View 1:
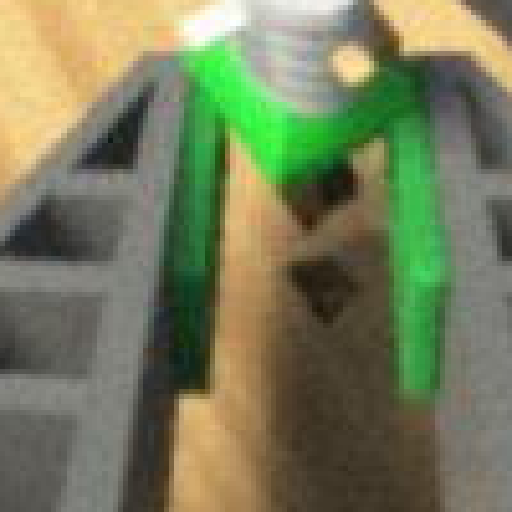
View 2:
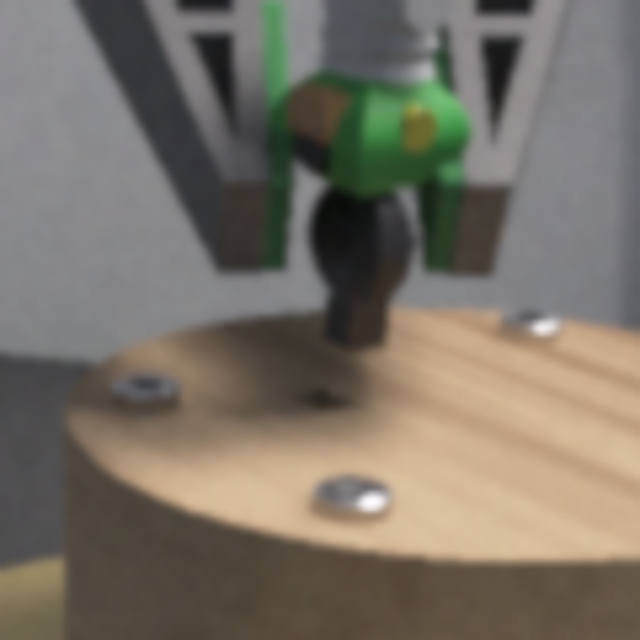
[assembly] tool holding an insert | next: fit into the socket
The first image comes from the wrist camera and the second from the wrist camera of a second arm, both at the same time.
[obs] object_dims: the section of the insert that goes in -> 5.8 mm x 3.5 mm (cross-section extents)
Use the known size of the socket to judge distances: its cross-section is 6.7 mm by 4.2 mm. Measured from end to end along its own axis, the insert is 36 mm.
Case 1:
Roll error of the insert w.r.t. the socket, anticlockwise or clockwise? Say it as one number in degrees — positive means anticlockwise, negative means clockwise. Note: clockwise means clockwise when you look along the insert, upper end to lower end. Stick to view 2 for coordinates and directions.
0.8

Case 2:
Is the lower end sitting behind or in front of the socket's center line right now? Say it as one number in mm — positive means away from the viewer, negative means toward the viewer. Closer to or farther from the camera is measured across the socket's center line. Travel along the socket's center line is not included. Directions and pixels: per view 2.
-4.6

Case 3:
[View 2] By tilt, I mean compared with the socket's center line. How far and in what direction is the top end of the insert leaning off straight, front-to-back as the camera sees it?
1.9° toward the camera

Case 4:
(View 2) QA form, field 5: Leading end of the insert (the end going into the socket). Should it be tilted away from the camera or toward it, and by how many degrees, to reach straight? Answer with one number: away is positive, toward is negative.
-1.9°
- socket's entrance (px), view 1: [324, 284]
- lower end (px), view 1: [306, 202]
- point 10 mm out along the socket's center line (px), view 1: [325, 242]
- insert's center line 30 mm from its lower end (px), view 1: [296, 3]
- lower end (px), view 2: [351, 343]
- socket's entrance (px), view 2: [325, 400]
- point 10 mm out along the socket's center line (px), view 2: [331, 298]
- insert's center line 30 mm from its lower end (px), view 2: [380, 6]
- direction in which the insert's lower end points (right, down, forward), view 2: [-0.02, 0.91, 0.42]
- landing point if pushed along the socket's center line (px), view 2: [346, 417]
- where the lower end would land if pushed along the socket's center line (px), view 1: [306, 233]

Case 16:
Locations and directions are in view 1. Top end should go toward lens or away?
toward

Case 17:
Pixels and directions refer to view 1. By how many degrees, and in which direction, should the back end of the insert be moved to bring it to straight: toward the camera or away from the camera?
2.0°, toward the camera
